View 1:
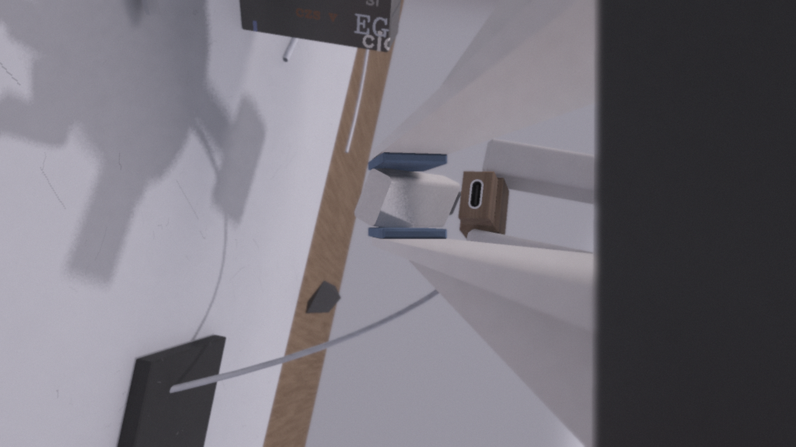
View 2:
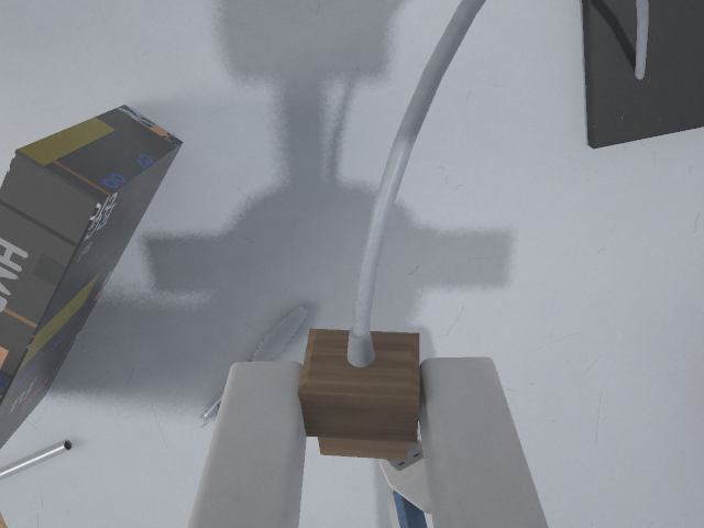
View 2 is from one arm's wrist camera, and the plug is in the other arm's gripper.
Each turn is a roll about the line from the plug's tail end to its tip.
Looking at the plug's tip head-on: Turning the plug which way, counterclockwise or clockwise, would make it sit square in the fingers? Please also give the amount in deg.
Clockwise, 25°

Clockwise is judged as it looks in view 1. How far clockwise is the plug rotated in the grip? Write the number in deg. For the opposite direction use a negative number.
25

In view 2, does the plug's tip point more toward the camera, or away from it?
Toward
